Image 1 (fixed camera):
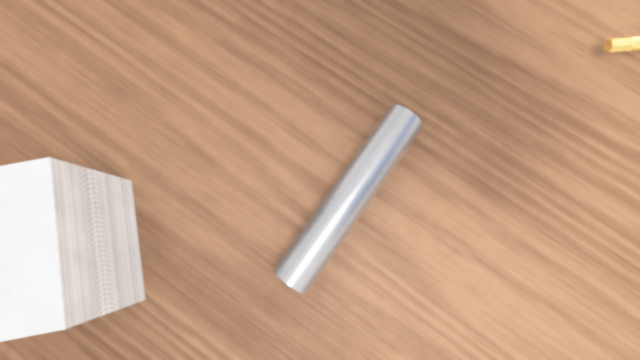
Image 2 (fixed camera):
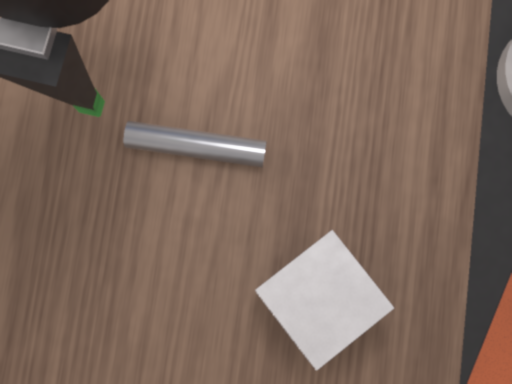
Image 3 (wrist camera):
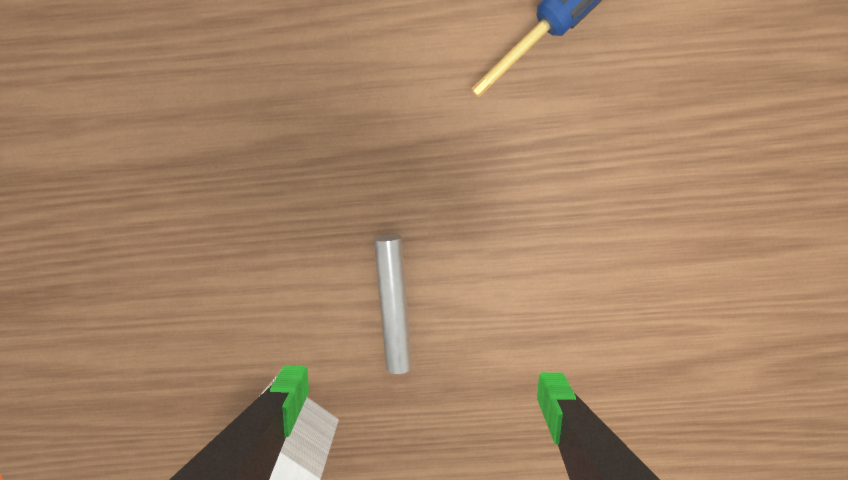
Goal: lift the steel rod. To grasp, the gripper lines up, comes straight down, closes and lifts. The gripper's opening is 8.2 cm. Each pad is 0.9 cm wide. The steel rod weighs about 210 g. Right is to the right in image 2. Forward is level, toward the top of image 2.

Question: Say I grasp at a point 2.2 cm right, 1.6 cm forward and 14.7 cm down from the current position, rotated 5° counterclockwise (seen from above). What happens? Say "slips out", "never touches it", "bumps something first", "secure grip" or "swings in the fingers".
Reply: bumps something first
